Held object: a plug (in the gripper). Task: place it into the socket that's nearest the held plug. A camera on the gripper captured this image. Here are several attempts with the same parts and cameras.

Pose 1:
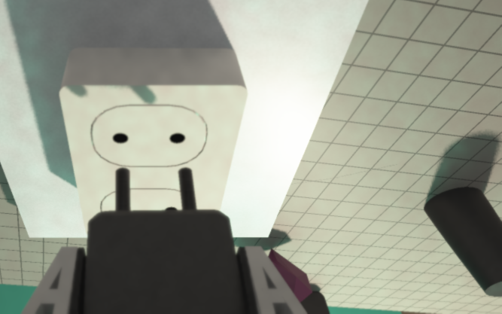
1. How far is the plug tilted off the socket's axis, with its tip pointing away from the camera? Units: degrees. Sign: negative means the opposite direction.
-12

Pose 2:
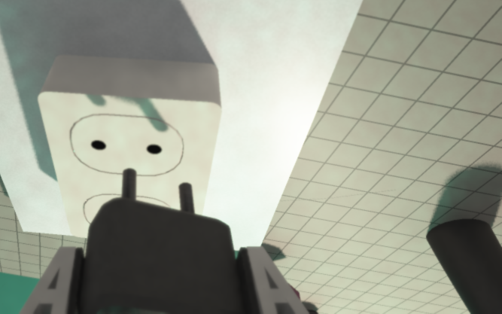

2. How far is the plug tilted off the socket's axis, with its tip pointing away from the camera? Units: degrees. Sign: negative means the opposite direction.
1

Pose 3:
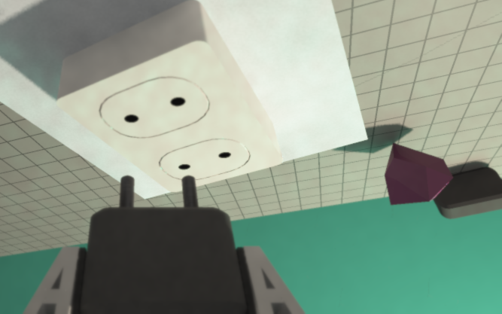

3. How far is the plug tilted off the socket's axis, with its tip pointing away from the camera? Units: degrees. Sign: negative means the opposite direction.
10
